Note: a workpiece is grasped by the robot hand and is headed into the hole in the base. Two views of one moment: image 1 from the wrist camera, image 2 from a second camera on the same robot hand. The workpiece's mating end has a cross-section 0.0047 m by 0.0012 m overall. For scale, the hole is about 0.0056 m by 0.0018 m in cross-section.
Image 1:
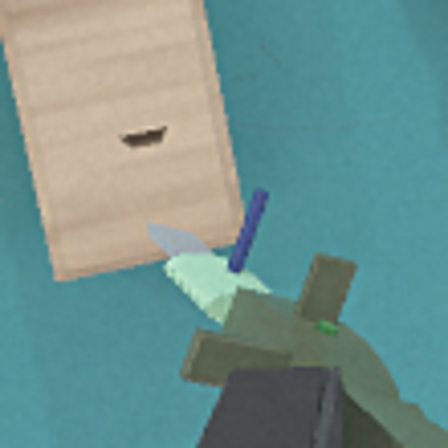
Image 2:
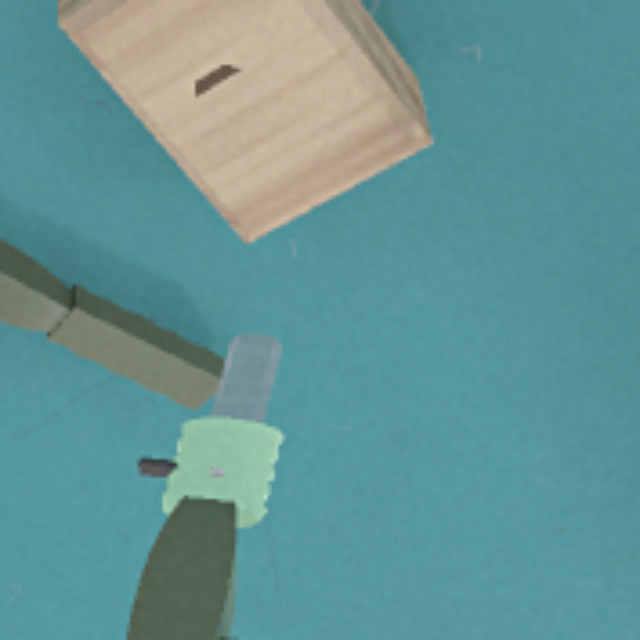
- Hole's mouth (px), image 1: [144, 139]
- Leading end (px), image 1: [166, 232]
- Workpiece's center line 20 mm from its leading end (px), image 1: [241, 304]
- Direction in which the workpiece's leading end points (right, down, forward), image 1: [-0.46, -0.23, 0.86]
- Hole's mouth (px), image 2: [214, 78]
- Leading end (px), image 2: [256, 339]
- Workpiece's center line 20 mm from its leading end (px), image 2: [215, 494]
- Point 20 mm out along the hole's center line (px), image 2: [223, 183]
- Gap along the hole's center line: 42 mm
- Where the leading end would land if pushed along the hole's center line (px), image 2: [231, 99]
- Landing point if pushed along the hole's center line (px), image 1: [138, 110]

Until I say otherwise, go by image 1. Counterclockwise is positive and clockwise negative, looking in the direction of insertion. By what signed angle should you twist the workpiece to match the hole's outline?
+31°

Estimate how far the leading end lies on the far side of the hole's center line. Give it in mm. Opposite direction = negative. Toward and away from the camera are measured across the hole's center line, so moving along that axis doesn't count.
-3

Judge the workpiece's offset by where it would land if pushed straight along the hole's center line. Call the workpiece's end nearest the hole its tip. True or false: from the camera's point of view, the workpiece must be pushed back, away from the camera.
True

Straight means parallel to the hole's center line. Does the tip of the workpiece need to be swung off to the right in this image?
Yes.

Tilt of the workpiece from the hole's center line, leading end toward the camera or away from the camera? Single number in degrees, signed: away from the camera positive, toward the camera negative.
-3

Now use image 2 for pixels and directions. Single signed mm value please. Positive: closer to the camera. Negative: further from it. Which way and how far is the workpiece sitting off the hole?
-3

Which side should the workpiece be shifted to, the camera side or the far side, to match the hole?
The camera side, 3 mm.
